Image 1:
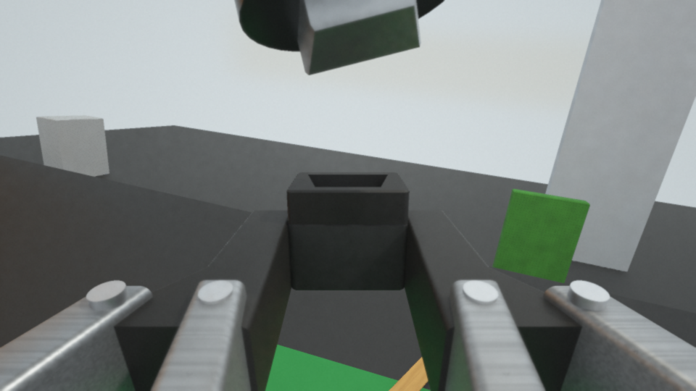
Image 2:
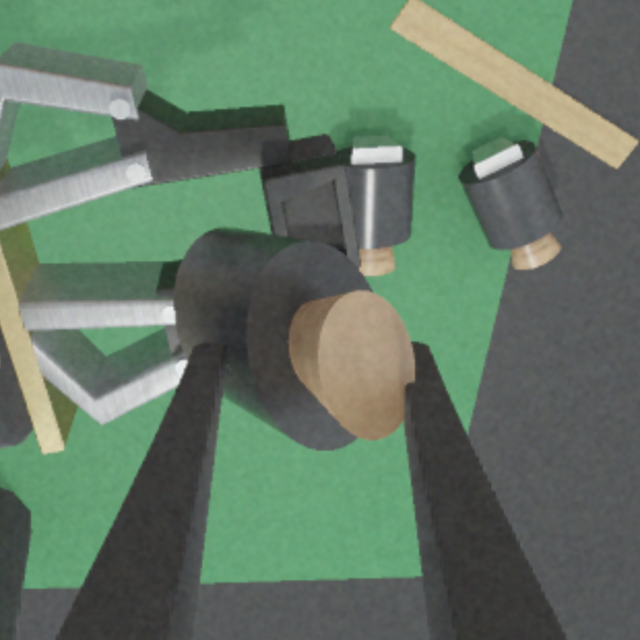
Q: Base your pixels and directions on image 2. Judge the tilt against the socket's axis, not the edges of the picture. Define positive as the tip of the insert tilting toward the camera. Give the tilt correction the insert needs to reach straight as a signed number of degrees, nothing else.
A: 13.9
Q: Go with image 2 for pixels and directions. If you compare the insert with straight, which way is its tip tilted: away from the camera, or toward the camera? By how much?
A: Away from the camera, 13.9 degrees
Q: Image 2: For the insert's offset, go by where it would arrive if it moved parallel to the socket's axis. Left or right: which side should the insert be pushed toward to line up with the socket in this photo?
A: right
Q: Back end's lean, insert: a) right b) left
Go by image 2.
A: a
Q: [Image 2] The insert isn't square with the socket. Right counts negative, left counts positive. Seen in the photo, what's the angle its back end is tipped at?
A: -21.2°
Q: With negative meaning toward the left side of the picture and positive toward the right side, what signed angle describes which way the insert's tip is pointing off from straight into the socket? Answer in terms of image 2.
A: -21.2°
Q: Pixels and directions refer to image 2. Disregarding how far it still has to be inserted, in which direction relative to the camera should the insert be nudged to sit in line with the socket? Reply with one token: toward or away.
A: toward
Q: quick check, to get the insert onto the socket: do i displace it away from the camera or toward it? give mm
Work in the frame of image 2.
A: toward the camera, 1.7 mm
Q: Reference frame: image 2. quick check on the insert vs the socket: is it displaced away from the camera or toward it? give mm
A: away from the camera, 1.7 mm
